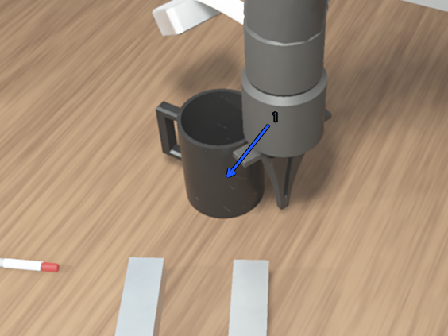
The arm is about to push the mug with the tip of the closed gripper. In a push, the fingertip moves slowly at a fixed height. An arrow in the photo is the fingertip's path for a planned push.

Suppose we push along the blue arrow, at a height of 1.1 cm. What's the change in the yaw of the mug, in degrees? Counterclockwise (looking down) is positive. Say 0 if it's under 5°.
-25
